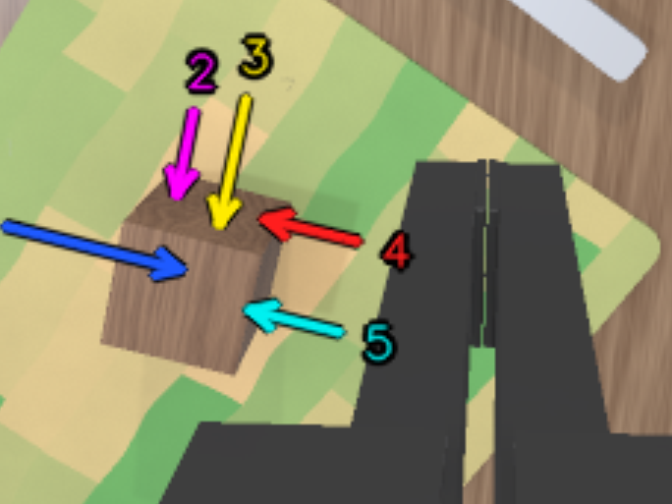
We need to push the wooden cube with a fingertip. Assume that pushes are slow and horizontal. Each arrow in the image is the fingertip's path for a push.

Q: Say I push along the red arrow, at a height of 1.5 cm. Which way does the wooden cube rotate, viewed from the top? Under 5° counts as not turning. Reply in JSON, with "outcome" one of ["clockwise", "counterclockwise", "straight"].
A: {"outcome": "counterclockwise"}
